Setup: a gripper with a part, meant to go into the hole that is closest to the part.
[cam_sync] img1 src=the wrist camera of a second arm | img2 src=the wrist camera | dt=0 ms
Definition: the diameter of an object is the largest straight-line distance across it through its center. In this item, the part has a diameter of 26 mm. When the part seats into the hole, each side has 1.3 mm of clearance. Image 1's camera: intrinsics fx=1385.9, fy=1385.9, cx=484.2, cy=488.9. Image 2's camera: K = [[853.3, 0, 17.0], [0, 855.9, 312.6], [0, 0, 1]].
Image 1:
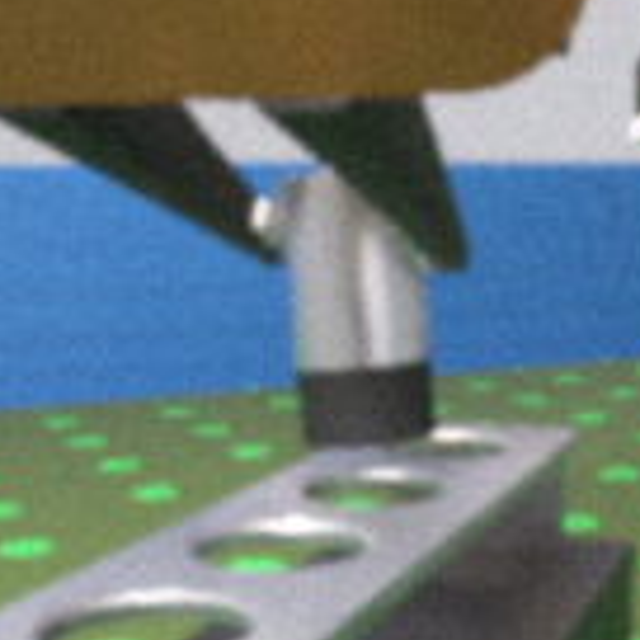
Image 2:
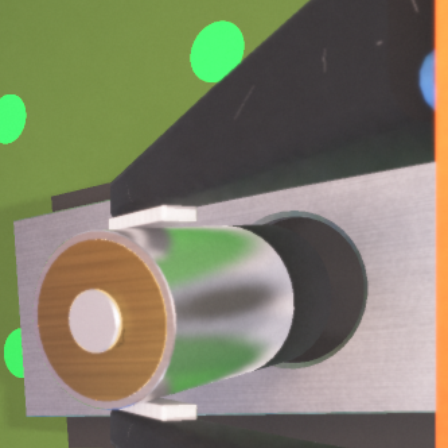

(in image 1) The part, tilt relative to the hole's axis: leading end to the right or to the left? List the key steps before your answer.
Leading end at x=370, y=439
30 mm back along its center line: x=355, y=282
If it were straight, that would be at x=366, y=282
The difference has a component of 11.2 px to the left
At about 5.32 px/mm, that's 11.2 / 5.32 = 2.1 mm
Its back end leans asin(2.1 / 30) = 4° that way, so its leading end points to the right
Answer: Right
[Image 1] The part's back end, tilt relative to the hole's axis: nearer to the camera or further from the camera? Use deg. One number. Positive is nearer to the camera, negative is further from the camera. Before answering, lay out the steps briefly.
If it were straight, the part would be seen about 79° from end-on
It's seen about 83° from end-on
Its back end leans 83 - 79 = 4° further from the camera, so its leading end points nearer to the camera
Answer: -4
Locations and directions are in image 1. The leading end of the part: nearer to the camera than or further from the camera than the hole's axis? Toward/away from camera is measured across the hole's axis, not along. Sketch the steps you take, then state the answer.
Image 1: leading end at x=370, y=439, hole at x=375, y=487
Image 2: leading end at x=264, y=294, hole at x=287, y=289
Let g be the gap along the axis, d the offset away from image 1's camera, and s the offset to the right in image 1
s ≈ -0.8 mm
In image 1 it looks 9.3 mm out along the axis: 0.97 g + 0.22 d = 9.3
In image 2 it looks 4.1 mm out along the axis: 0.42 g + 0.79 d + 0.45 s = 4.1
Solving: g = 9.4 mm, d = 0.6 mm
Answer: Further
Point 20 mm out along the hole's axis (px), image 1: x=373, y=385
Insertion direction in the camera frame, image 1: [0.00, 0.97, 0.23]
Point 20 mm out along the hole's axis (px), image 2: x=238, y=287
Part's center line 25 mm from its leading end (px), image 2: x=191, y=305
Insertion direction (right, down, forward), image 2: [0.67, 0.00, 0.74]
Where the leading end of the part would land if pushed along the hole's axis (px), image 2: x=286, y=295
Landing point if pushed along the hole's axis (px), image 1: x=371, y=486
